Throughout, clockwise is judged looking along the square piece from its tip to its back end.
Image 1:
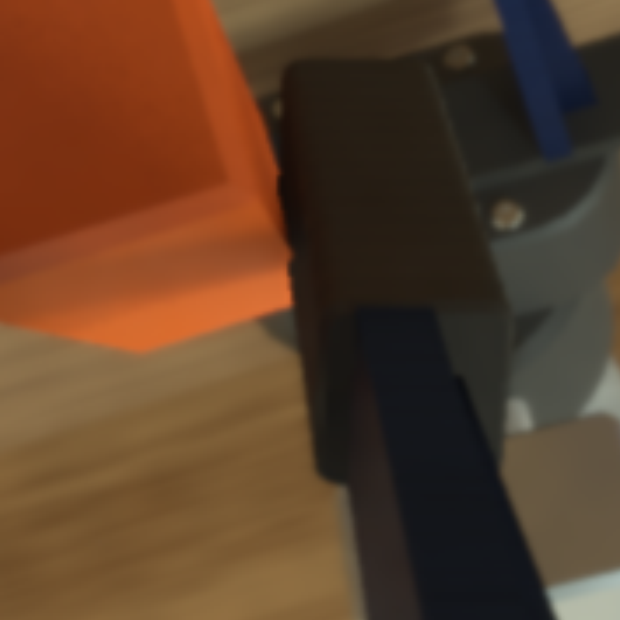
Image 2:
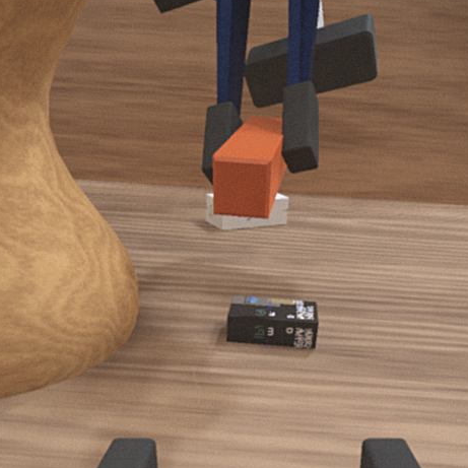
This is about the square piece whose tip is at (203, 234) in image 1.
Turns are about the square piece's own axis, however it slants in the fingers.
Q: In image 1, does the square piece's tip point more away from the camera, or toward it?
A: away

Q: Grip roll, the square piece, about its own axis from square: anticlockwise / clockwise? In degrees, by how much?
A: 16° clockwise

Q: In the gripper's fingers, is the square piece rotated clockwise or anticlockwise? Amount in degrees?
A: 16° clockwise
